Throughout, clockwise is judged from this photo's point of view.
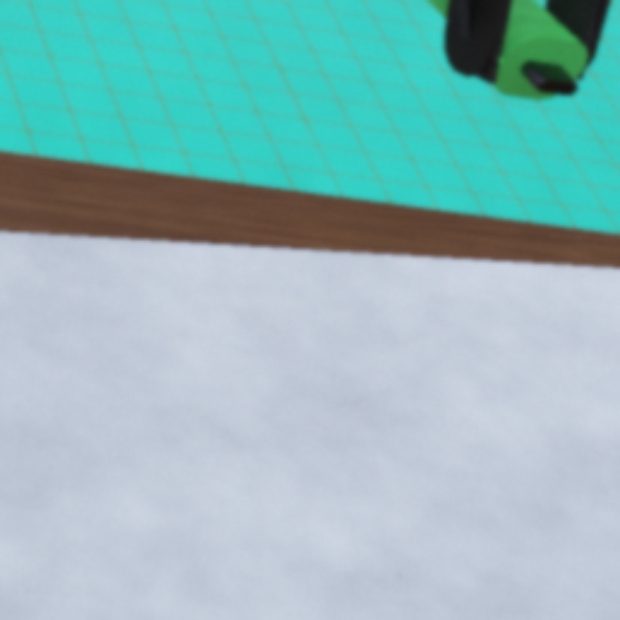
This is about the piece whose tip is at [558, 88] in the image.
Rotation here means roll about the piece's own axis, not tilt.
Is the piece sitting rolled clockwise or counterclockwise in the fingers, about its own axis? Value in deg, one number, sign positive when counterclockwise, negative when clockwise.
-9
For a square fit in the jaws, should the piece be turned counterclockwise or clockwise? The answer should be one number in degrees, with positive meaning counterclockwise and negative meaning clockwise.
9
